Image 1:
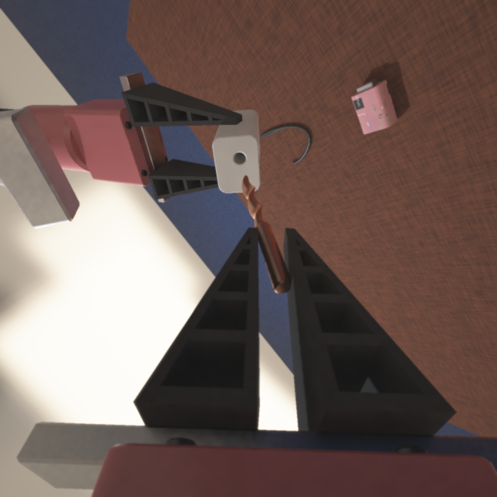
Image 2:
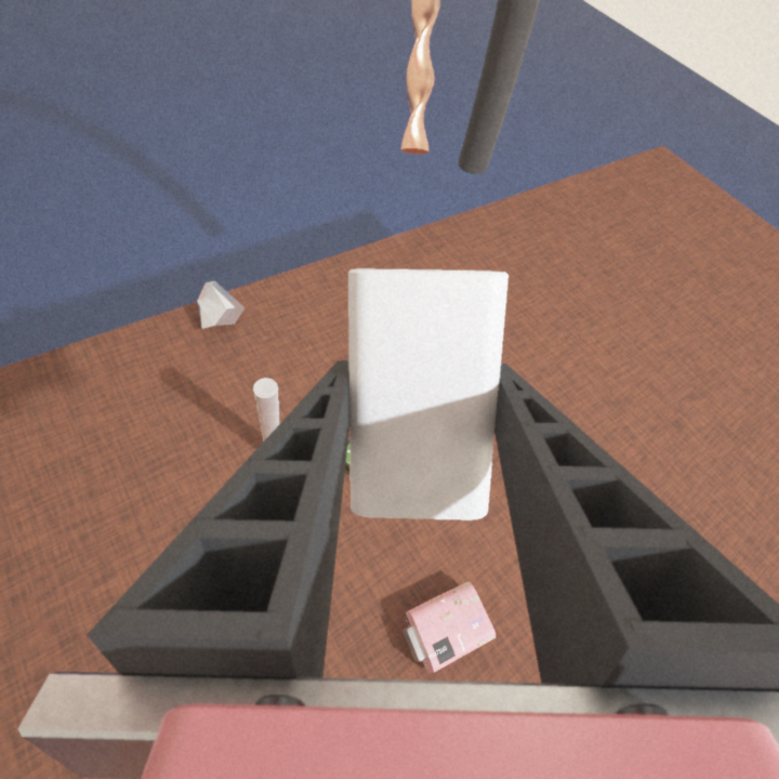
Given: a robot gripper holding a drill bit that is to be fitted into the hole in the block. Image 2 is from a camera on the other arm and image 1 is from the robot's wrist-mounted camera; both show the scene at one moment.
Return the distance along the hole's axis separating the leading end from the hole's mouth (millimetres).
26
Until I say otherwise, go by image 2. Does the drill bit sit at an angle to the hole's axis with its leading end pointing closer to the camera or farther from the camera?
closer
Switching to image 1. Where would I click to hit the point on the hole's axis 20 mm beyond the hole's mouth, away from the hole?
(237, 173)
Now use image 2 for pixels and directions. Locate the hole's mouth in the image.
(406, 270)
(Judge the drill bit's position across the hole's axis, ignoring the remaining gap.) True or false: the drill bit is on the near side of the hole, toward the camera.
False
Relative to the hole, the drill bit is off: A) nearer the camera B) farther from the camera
B
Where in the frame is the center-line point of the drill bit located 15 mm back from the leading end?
(420, 82)
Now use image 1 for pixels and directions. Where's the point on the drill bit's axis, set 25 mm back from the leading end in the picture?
(255, 207)
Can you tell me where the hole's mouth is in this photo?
(239, 158)
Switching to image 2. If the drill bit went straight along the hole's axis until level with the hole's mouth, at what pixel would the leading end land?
(411, 269)
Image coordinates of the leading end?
(415, 151)
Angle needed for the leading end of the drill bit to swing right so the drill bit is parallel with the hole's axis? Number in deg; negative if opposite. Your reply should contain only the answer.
2.7
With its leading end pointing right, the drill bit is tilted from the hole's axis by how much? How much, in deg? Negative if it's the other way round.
-2.7
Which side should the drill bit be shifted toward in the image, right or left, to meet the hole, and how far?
Left, 1 mm
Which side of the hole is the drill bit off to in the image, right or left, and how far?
Right, 1 mm
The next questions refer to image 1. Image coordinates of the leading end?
(246, 180)
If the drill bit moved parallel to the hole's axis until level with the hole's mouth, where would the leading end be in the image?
(247, 160)
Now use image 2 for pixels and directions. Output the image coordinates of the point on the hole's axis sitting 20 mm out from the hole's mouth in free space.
(408, 177)
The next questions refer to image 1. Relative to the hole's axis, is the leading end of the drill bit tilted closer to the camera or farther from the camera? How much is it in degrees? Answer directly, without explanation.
0.9° closer
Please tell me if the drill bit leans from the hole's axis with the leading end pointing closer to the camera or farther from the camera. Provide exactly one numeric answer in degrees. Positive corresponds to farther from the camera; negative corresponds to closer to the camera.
-0.9
